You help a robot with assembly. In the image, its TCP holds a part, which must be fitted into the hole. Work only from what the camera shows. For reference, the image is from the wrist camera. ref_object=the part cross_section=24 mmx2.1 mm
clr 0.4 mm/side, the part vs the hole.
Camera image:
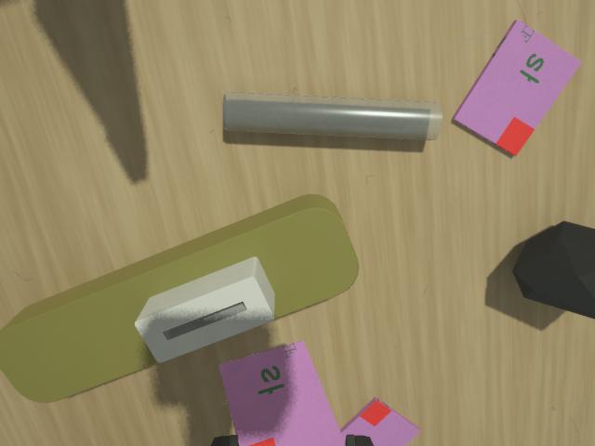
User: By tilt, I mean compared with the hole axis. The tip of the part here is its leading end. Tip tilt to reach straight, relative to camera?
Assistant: 23° away from the camera.
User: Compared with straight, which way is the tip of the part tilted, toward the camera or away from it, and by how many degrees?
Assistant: Toward the camera, 23°
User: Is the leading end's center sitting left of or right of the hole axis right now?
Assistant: Right
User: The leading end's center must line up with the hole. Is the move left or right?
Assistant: Left
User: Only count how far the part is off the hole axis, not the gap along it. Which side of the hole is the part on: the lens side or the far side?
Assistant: the far side
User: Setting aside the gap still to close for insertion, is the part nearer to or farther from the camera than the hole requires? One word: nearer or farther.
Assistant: farther
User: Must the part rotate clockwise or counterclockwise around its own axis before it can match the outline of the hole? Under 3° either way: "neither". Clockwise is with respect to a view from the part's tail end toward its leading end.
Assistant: Counterclockwise
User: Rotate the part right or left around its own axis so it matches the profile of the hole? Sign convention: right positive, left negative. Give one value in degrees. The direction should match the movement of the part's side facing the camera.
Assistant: -21
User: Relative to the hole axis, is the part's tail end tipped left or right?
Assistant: Right
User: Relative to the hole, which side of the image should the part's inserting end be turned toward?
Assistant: Right
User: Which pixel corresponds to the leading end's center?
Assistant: (262, 353)
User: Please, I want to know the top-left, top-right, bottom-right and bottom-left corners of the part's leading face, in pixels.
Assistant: (218, 363), (303, 339), (302, 343), (219, 367)
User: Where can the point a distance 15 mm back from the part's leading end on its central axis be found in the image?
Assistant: (278, 404)
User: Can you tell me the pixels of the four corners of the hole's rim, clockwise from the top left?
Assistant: (162, 332), (243, 301), (247, 309), (167, 340)
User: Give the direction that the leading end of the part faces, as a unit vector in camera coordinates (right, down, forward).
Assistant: [-0.33, -0.68, 0.65]
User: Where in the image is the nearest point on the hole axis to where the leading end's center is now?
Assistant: (201, 331)
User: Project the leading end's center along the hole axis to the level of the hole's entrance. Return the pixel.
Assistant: (262, 342)
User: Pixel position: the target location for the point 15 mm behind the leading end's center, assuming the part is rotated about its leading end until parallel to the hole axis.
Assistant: (259, 390)
